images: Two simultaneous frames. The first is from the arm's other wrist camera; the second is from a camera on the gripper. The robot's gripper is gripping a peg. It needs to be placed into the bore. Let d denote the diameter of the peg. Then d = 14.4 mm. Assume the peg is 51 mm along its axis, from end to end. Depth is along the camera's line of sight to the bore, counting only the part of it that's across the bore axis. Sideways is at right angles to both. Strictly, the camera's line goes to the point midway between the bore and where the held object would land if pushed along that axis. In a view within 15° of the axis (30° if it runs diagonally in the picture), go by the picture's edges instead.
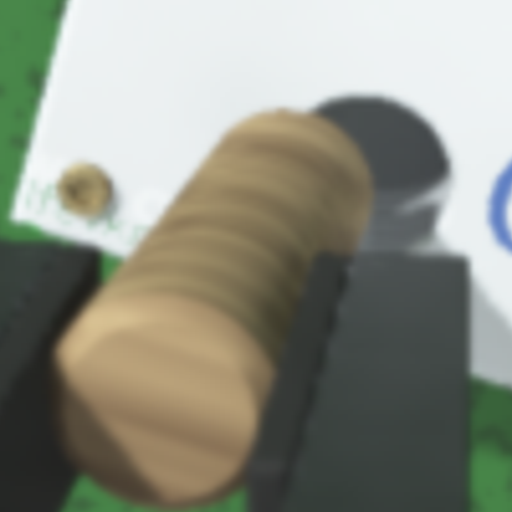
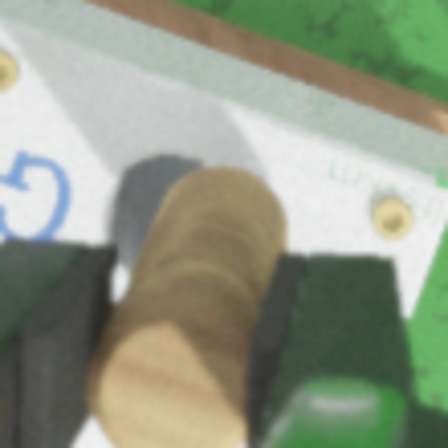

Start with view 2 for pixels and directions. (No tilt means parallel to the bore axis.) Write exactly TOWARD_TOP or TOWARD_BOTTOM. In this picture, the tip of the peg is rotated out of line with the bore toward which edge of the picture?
TOWARD_TOP
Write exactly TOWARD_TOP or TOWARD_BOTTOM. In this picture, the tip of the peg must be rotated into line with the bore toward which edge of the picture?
TOWARD_BOTTOM
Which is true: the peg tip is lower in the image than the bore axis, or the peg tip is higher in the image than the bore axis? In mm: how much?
0.1 mm lower
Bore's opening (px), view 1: [368, 180]
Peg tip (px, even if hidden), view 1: [290, 187]
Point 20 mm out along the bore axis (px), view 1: [341, 259]
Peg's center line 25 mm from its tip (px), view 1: [237, 278]
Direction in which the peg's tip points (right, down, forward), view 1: [0.02, -0.35, 0.94]
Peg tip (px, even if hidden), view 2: [223, 228]
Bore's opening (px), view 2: [167, 222]
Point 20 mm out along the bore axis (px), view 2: [141, 266]
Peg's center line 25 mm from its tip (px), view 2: [202, 297]
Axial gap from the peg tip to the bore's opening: 2.3 mm
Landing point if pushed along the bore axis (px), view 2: [225, 223]
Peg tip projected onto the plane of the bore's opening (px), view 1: [294, 178]
